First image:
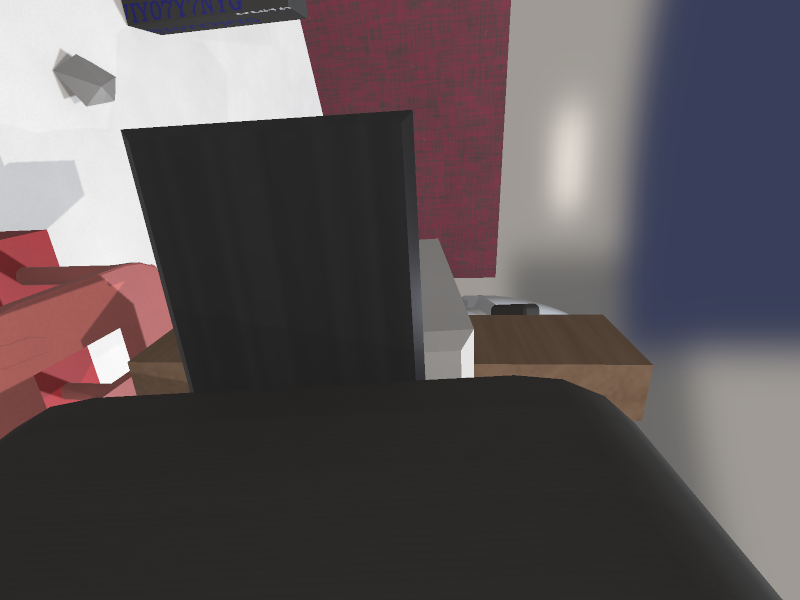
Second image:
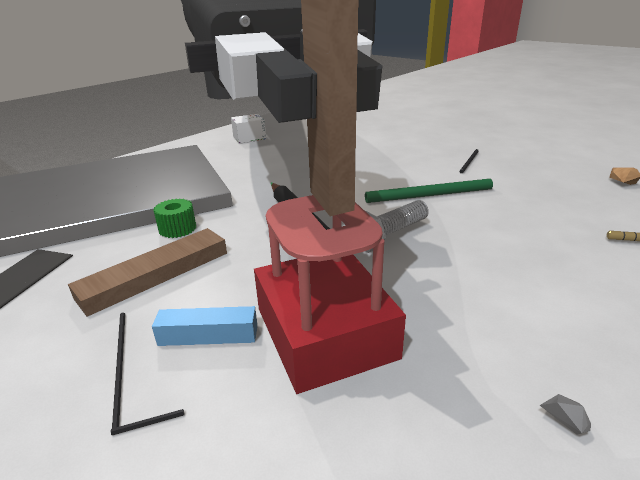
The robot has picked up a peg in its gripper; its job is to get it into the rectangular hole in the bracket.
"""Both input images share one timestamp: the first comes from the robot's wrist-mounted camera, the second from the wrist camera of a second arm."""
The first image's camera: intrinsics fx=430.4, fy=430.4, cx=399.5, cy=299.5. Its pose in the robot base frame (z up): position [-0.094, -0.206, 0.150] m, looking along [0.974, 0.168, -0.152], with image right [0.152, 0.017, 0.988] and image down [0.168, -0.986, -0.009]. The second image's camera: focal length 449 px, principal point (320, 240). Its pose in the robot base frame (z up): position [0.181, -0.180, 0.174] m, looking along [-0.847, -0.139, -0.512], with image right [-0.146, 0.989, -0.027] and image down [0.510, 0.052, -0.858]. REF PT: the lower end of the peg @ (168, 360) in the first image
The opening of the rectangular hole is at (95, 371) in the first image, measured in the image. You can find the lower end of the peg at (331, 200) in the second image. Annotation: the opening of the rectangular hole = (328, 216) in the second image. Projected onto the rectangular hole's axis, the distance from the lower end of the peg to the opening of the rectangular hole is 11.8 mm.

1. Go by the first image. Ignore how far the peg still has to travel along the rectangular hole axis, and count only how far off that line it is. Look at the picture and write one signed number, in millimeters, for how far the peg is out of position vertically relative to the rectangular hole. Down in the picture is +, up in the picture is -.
-2.7 mm
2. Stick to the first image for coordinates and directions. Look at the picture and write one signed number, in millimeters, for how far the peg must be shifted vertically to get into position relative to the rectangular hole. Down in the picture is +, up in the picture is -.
+2.7 mm
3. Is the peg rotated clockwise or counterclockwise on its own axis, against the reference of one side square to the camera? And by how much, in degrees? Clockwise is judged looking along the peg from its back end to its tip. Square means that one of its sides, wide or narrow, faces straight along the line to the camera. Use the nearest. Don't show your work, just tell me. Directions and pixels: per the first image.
counterclockwise, 29°
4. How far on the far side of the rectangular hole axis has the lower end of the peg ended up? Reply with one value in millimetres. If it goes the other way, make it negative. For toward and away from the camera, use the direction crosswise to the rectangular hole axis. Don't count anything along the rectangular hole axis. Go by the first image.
6.7
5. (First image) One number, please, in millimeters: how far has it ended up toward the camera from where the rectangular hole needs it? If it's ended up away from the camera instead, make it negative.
-6.7 mm
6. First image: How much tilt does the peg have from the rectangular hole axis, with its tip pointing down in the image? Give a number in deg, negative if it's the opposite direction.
1
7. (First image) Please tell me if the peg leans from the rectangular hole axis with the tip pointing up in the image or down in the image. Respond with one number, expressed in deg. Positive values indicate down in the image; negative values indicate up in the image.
1
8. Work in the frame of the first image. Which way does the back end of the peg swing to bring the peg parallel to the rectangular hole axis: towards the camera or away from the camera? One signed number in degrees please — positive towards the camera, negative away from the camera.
5
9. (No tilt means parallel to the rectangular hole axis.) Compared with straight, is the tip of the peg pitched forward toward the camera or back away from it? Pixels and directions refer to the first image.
The tip is pitched forward toward the camera.
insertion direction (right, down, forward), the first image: [-0.99, 0.01, 0.15]
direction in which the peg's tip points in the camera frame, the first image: [-1.00, 0.00, 0.07]
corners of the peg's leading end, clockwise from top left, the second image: (310, 191), (333, 186), (354, 210), (329, 216)
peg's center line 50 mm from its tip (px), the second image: (329, 92)
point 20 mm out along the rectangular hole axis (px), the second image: (327, 178)
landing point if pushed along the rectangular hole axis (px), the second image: (332, 223)
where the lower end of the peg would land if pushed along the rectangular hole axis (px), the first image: (122, 359)
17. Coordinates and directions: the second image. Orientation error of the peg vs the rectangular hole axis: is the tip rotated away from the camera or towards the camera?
away
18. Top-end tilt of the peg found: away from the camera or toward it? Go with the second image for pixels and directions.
The top end is tilted 5° toward the camera.
